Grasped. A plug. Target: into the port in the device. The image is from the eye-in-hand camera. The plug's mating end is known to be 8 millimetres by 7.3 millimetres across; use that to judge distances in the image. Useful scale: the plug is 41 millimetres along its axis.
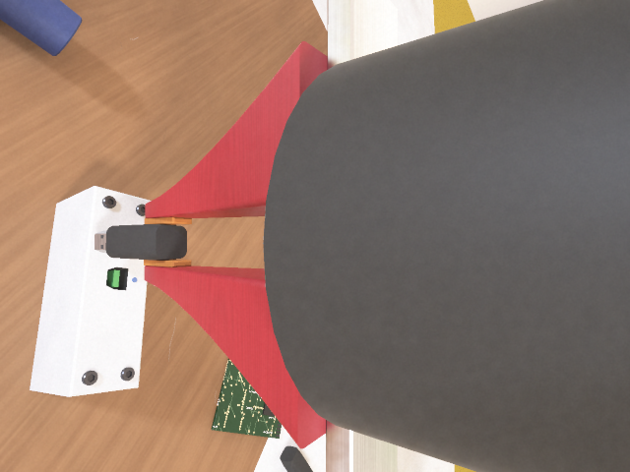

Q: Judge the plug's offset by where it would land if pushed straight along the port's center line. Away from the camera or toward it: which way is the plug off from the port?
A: toward
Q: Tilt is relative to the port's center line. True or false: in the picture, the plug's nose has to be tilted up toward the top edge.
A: False
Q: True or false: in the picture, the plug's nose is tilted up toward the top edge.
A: True
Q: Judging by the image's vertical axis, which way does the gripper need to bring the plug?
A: Down
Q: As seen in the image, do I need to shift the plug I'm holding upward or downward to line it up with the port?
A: downward
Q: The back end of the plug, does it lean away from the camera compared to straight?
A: No
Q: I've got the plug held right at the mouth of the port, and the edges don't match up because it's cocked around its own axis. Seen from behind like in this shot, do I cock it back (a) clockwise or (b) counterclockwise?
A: a
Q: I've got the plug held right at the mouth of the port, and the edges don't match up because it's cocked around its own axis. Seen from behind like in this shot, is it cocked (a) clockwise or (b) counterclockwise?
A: b
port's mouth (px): (117, 278)
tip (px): (104, 241)
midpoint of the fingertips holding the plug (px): (153, 242)
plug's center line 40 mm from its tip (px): (170, 242)
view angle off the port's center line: 28°
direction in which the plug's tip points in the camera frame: [-0.81, 0.01, 0.58]
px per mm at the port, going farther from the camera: 2.6
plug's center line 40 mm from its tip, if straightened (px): (170, 222)
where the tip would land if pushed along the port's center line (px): (95, 244)
